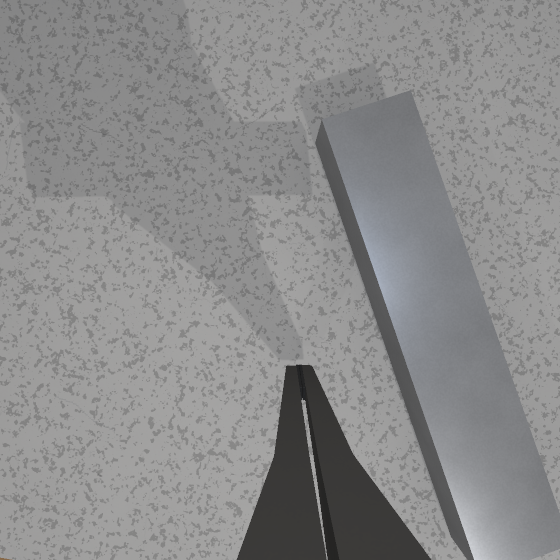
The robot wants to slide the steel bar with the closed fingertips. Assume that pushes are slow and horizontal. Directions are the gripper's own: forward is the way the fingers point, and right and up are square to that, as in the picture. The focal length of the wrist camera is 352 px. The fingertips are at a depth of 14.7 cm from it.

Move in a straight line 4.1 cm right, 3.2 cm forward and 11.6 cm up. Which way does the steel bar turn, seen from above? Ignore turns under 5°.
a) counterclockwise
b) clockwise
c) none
b
